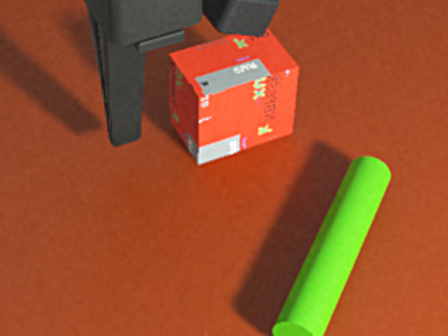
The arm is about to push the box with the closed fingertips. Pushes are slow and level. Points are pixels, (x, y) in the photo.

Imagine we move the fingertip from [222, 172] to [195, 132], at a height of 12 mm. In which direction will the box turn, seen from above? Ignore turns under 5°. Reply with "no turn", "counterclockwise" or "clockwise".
clockwise
